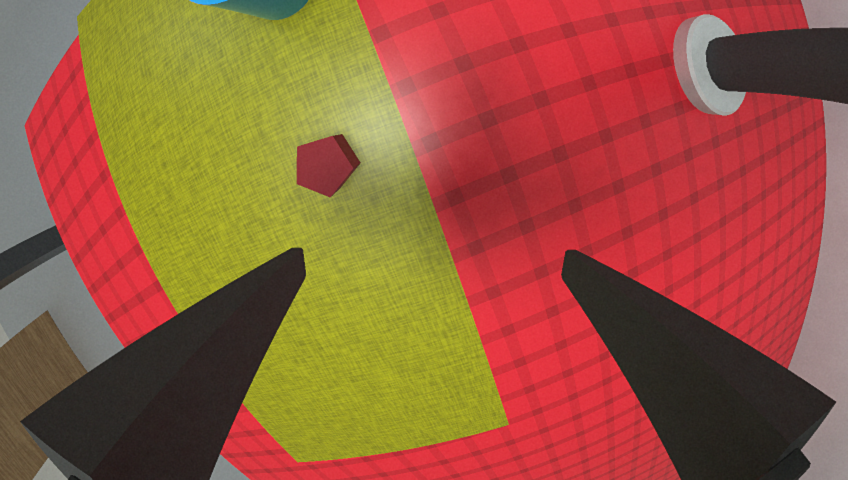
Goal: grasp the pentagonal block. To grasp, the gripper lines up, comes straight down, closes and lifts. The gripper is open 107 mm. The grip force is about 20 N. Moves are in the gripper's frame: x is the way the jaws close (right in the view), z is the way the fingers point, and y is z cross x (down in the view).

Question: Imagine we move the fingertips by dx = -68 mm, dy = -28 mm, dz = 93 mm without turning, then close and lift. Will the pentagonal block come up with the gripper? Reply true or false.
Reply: true
